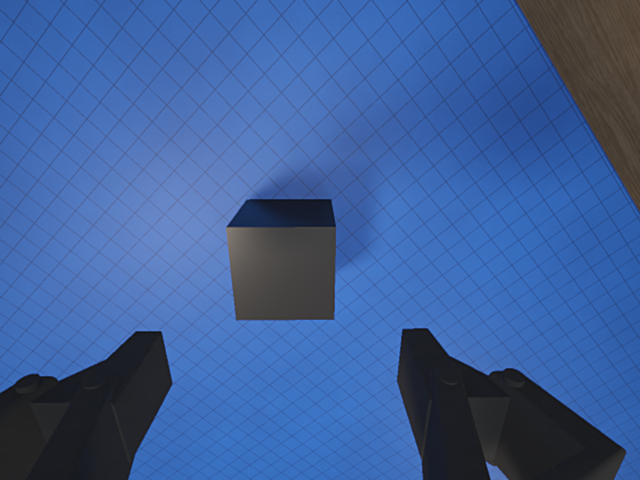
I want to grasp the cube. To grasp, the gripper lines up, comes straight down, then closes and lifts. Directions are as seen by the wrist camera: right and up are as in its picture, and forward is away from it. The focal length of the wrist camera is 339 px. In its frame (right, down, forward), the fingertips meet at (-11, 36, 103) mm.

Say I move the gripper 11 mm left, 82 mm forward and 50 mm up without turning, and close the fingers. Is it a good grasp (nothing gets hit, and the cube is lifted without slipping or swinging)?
Yes

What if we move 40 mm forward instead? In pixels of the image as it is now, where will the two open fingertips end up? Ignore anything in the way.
(210, 325) and (377, 323)

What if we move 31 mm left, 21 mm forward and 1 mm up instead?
(107, 336) and (299, 334)

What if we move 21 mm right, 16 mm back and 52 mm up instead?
(219, 177) and (494, 176)
